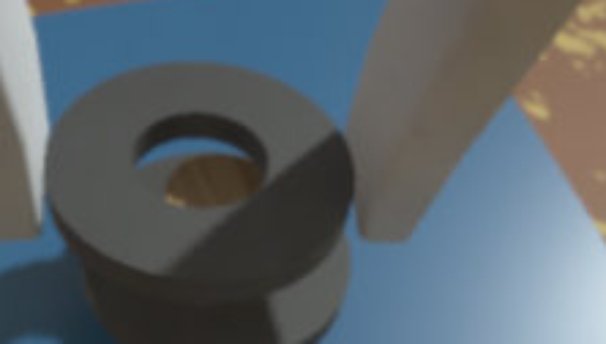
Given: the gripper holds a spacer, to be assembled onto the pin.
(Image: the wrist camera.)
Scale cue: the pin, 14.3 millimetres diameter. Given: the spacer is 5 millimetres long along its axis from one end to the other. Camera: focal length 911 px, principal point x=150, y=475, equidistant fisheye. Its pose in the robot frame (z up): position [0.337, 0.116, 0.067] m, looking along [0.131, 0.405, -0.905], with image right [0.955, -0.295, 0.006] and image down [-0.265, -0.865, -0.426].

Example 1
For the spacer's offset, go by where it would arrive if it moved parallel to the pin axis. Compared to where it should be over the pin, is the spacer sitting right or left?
left
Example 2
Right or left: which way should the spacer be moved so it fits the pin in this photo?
right
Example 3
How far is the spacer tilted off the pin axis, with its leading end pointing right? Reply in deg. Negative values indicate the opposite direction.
0
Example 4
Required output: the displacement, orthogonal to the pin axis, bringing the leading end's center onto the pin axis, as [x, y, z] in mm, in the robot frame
[3.6, 0.8, 0.0]
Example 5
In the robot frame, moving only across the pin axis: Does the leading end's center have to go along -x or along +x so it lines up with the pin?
+x
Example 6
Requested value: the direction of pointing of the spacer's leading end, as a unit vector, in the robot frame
[-0.01, 0.00, -1.00]
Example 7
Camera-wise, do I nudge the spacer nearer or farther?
farther
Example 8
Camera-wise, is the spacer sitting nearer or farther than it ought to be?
nearer
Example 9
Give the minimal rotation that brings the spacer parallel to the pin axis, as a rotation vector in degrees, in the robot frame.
[0, 0, 0]
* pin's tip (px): x=222, y=193
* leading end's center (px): x=198, y=184
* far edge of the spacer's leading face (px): x=207, y=87
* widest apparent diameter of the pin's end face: 115 px
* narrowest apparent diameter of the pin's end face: 82 px
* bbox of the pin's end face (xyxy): [165, 153, 279, 236]
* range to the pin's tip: 11.5 cm
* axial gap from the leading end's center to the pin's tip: 3.5 mm
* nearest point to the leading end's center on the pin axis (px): x=224, y=174
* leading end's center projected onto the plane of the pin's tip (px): x=197, y=203
